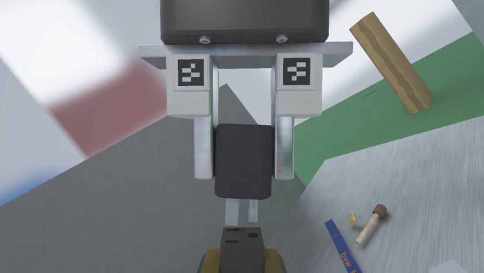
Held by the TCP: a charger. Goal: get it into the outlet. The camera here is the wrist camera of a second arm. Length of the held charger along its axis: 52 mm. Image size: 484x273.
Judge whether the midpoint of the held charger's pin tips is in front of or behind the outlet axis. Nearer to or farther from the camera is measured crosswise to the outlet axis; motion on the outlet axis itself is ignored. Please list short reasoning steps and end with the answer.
Tip at [241, 221], outlet at [241, 235]
Gap along the axis ≈ 6.5 mm
Pushed straight in, it lands at [241, 233]
Its miss has a component of 2.2 px away from the viewer
Scale that way ≈ 0.92 px/mm
Offset = 2.2 / 0.92 = 2.4 mm
Final answer: behind

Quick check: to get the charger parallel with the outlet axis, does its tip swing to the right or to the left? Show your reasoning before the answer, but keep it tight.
Tip at [241, 221]
50 mm back along its center line: [245, 128]
If it were straight, that would be at [241, 128]
The difference has a component of 3.3 px to the right
At about 1.85 px/mm, that's 3.3 / 1.85 = 1.8 mm
Its rear end leans asin(1.8 / 50) = 2° that way, so its tip points to the left
Final answer: right
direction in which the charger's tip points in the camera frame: [-0.04, 1.00, 0.01]
